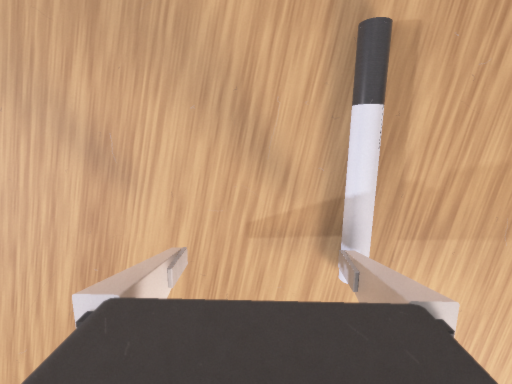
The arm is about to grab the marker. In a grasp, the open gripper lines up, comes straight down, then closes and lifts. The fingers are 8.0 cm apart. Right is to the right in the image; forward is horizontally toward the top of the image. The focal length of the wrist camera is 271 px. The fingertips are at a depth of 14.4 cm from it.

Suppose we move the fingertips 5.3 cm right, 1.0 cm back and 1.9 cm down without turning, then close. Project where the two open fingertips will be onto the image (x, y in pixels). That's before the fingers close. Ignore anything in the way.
[284, 258] and [418, 260]

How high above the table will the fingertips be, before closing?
0.6 cm

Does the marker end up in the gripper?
Yes.

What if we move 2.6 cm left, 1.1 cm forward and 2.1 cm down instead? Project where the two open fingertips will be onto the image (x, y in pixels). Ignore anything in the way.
[153, 223] and [285, 225]
